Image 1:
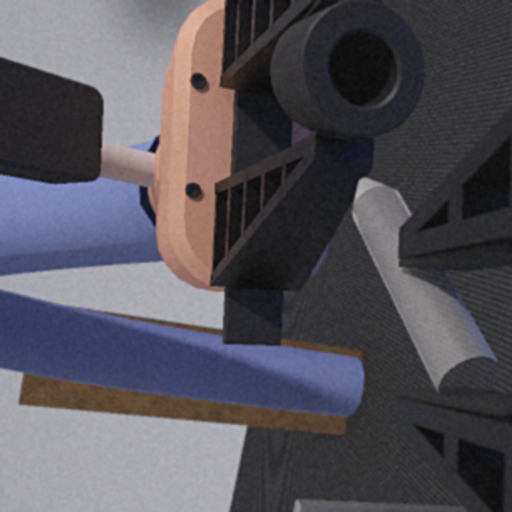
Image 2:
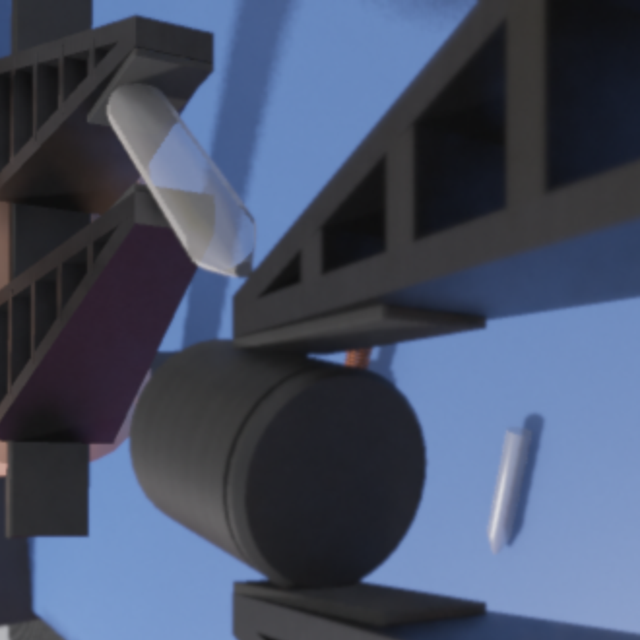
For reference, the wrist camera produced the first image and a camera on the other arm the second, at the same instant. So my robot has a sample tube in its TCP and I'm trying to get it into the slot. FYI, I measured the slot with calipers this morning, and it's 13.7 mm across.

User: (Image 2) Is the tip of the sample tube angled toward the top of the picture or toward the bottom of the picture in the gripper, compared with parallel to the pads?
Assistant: Down

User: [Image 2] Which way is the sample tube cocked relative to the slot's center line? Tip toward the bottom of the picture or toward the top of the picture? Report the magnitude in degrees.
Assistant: 27 deg down
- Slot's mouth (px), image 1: (365, 69)
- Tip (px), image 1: (364, 183)
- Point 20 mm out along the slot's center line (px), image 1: (403, 62)
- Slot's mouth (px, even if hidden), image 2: (218, 434)
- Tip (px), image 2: (244, 270)
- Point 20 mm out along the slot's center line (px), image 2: (156, 409)
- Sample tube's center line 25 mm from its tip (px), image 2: (188, 186)
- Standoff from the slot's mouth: 1.5 mm
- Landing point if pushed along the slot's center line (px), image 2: (249, 270)
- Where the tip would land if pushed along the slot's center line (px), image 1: (361, 182)

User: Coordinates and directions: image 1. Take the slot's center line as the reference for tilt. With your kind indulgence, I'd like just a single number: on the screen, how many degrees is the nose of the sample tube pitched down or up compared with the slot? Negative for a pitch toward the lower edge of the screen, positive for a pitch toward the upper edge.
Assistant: +27°
